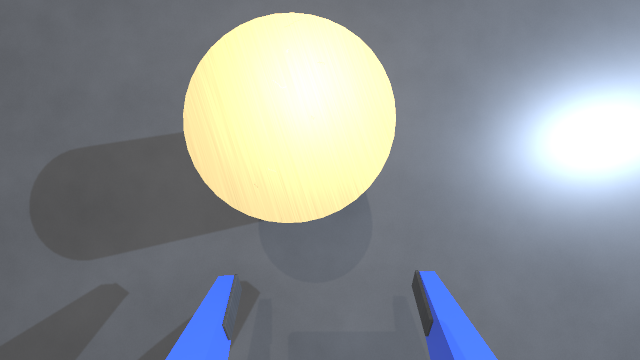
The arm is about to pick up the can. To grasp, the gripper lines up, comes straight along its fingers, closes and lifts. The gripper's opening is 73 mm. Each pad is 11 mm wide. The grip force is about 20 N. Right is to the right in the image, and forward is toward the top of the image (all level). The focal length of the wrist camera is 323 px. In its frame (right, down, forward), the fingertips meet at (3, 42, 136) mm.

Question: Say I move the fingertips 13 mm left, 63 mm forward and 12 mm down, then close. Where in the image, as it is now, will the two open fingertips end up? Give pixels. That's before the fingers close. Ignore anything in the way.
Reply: (221, 138) and (376, 134)

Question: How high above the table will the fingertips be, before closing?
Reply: 70 mm

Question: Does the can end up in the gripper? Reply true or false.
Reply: true
